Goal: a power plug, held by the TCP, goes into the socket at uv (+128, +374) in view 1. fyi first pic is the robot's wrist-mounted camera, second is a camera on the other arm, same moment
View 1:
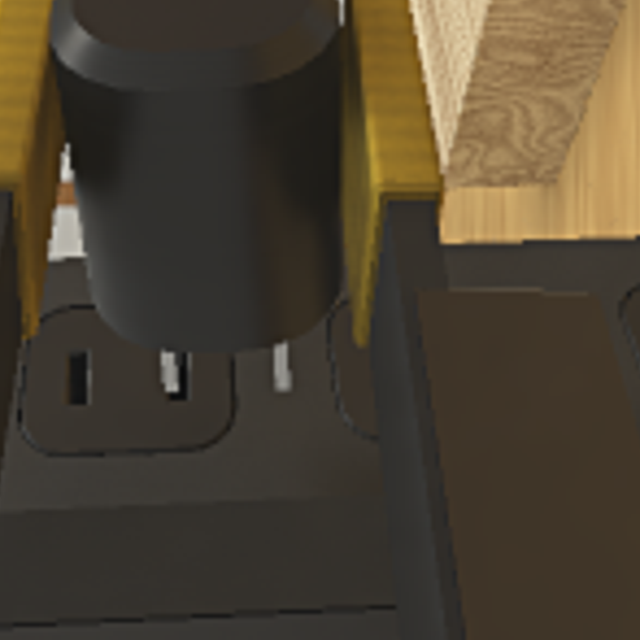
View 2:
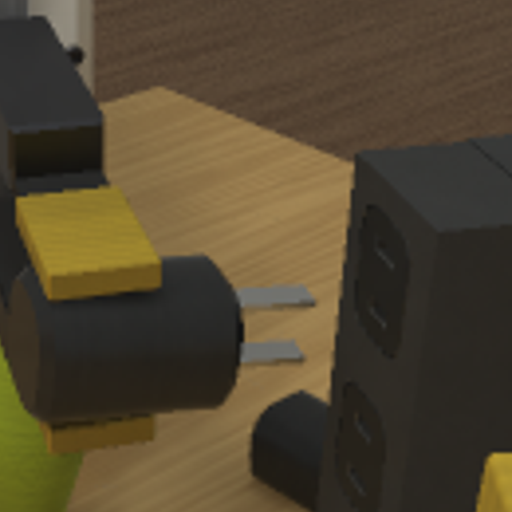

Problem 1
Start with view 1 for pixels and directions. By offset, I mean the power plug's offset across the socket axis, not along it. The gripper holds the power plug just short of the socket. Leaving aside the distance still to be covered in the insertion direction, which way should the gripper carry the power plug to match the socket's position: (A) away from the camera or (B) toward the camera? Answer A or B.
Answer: A

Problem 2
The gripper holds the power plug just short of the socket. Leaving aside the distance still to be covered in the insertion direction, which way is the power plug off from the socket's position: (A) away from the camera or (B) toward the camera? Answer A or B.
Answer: B

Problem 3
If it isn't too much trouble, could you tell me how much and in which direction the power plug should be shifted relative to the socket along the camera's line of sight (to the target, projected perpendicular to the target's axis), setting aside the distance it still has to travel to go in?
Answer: 7.9 mm away from the camera

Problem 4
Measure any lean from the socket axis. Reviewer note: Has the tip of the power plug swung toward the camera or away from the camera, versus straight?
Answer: The tip has swung 2° toward the camera.

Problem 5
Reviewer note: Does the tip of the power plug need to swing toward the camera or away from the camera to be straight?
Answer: The tip needs to swing 2° away from the camera.

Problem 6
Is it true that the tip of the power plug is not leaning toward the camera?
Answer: No

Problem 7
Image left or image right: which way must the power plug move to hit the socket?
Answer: Image left

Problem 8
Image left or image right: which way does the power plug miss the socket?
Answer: Image right

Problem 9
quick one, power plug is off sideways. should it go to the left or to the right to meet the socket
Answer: to the left

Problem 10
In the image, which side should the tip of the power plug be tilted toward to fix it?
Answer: Left

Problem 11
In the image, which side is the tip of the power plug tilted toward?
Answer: Right
